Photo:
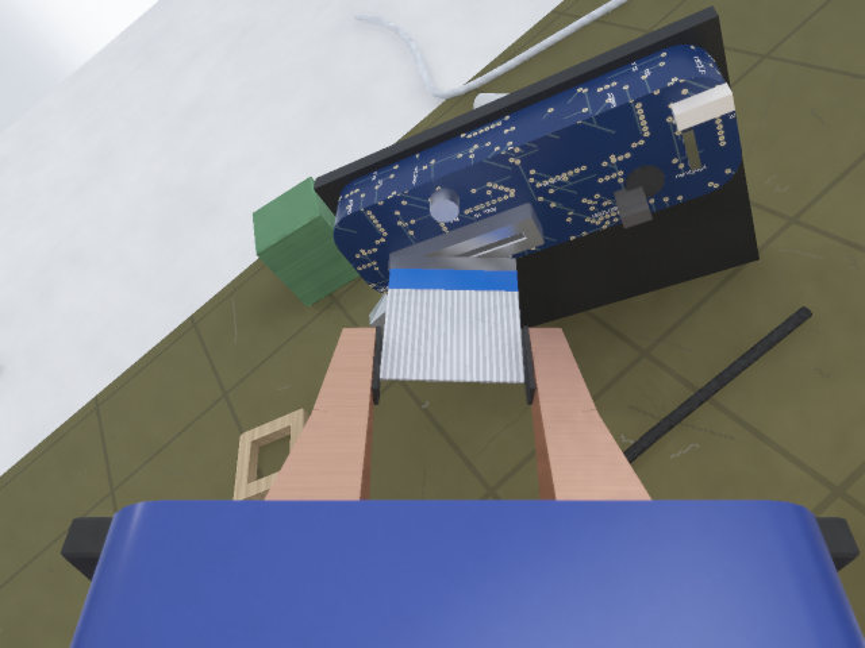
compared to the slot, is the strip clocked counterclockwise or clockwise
clockwise

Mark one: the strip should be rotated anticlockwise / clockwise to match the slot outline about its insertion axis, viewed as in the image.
anticlockwise

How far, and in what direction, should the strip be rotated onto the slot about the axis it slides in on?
27 degrees counterclockwise

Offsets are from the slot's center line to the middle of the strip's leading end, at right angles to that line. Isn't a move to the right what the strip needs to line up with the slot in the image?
Yes

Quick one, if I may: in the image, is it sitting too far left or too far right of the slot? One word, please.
left

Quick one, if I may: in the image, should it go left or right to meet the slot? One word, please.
right
